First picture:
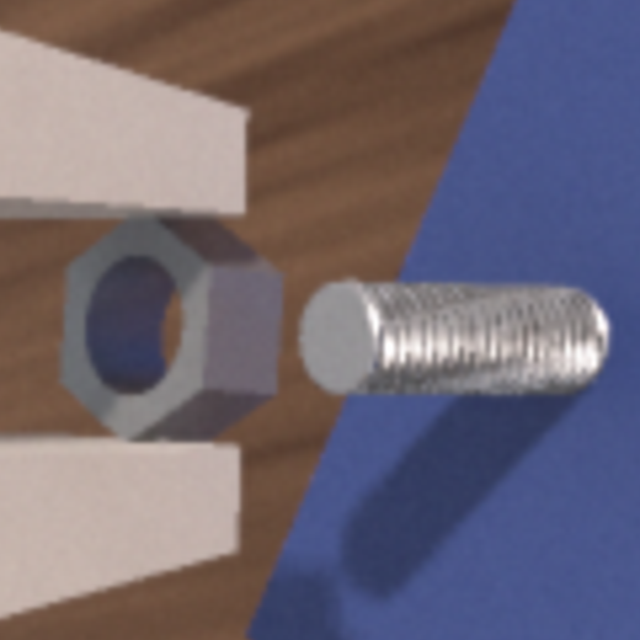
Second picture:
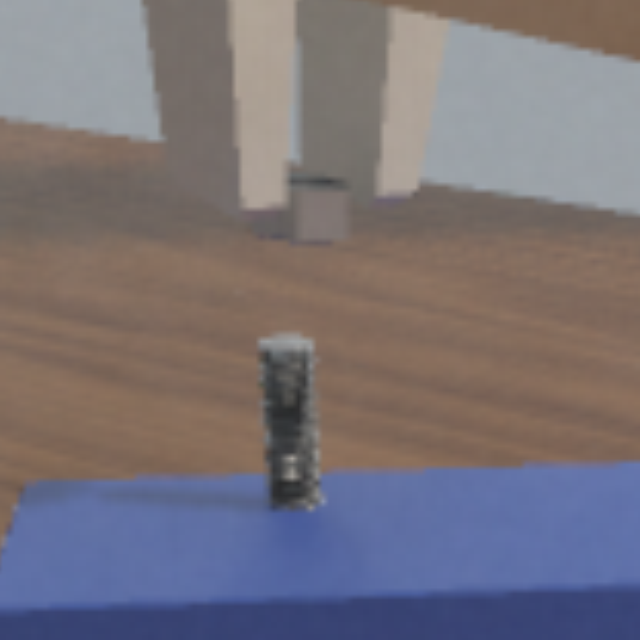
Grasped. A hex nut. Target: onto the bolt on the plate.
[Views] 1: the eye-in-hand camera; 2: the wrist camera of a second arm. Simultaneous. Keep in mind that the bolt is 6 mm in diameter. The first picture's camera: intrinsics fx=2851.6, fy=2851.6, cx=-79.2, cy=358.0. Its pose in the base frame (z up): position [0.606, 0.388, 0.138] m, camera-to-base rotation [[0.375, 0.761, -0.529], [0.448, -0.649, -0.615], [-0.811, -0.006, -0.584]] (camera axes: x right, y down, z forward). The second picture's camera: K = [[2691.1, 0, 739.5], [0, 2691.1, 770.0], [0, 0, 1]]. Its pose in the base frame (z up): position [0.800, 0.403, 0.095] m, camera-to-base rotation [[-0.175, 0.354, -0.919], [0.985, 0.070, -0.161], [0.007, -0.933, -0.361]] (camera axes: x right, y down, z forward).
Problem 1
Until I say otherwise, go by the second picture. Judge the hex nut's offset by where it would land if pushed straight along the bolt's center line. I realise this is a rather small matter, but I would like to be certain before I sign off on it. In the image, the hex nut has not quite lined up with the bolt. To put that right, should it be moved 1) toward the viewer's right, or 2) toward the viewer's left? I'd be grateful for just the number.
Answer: 2
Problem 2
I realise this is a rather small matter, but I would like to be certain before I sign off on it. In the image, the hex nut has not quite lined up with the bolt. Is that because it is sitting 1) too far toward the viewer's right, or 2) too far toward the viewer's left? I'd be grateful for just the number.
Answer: 1
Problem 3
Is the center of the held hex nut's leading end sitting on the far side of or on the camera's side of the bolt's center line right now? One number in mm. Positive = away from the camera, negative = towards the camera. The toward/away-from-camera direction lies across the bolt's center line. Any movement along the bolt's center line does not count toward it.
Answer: -3.0
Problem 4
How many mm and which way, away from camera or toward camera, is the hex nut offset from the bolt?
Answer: 3.0 mm toward the camera.
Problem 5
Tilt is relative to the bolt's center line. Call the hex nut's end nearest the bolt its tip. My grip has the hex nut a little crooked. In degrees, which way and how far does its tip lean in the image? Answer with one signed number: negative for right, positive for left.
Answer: 5°
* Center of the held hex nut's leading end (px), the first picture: (210, 333)
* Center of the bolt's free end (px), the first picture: (336, 337)
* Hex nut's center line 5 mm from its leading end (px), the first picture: (134, 325)
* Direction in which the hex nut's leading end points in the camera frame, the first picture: [0.77, 0.07, 0.63]
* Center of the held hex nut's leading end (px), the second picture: (298, 232)
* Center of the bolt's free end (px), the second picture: (286, 341)
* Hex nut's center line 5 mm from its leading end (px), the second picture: (300, 183)
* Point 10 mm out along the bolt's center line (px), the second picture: (280, 244)
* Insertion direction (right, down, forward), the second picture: [-0.01, 0.93, 0.36]
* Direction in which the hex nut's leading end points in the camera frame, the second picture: [-0.09, 0.93, 0.37]
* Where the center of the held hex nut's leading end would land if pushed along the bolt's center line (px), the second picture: (304, 347)
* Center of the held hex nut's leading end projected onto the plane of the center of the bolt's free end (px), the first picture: (386, 336)
